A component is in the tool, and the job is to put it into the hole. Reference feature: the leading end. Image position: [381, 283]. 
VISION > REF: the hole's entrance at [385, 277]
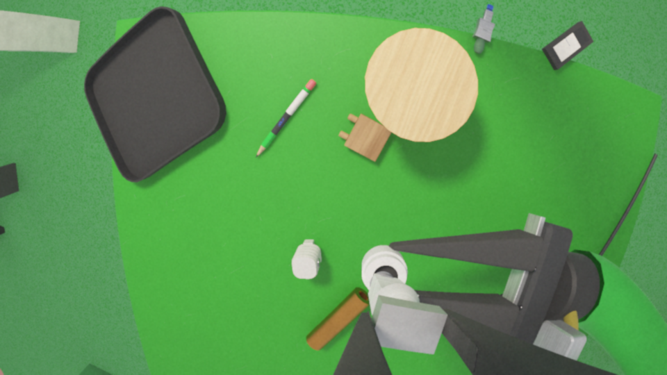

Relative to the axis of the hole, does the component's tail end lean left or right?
right
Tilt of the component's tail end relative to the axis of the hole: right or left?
right
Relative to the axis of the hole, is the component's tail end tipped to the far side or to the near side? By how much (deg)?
near side, 2 deg
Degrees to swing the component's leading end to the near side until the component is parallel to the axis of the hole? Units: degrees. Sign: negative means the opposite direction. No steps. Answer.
2
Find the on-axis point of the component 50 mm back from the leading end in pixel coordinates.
[399, 314]
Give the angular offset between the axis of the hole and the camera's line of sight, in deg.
19 deg
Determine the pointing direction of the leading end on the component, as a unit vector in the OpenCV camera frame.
[-0.02, 0.00, 1.00]
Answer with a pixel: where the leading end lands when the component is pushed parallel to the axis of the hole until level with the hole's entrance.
[381, 279]
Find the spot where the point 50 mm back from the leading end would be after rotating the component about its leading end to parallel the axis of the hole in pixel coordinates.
[388, 320]
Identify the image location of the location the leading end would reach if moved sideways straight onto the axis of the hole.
[386, 280]
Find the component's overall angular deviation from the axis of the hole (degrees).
7 deg
